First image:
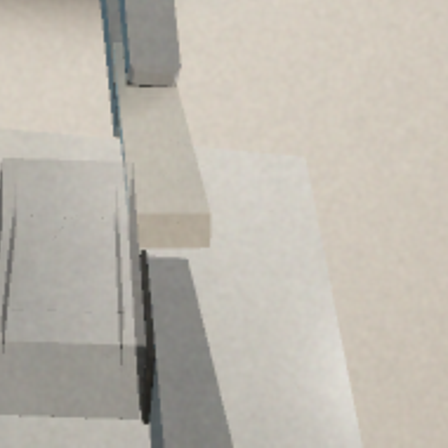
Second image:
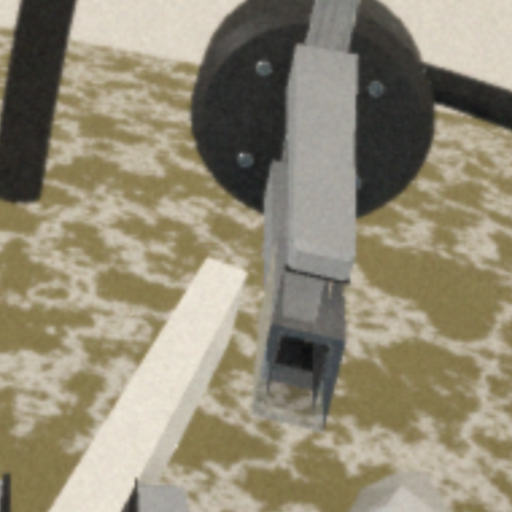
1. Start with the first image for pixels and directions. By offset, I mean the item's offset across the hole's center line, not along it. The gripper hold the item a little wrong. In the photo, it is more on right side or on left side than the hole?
Right side
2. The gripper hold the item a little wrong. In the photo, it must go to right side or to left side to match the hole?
Left side
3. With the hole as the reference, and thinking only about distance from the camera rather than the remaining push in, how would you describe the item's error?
Further from the camera than the target
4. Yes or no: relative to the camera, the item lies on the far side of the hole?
Yes
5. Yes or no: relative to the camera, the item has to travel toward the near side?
Yes
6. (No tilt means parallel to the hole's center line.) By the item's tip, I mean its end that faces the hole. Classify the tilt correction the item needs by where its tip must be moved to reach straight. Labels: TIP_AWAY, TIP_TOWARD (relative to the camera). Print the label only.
TIP_AWAY
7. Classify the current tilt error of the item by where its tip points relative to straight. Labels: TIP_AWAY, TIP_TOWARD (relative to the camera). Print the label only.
TIP_TOWARD
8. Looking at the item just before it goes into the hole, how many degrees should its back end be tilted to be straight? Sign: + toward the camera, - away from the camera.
+11°
